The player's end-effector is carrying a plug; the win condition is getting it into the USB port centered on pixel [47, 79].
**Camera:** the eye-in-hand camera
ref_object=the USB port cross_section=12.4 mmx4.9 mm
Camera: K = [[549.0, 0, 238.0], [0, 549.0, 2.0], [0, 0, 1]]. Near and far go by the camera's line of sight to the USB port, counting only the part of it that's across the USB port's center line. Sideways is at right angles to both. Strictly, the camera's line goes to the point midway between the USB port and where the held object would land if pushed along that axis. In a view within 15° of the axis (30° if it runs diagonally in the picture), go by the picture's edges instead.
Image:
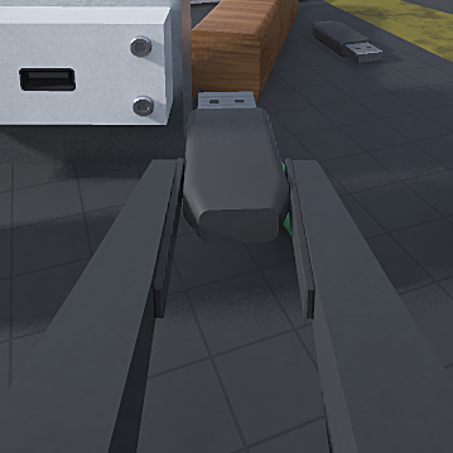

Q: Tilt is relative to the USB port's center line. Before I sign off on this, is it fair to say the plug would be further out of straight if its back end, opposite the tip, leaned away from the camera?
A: No
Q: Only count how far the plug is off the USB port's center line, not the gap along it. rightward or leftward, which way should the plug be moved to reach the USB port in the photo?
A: leftward
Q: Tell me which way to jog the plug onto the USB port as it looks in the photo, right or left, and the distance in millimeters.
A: Left, 39.4 millimeters
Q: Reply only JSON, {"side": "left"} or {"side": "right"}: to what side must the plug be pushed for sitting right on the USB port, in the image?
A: {"side": "left"}
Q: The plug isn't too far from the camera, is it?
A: No, it isn't.
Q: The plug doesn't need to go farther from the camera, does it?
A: Yes, it does.
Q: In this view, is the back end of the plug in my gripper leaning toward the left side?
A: No
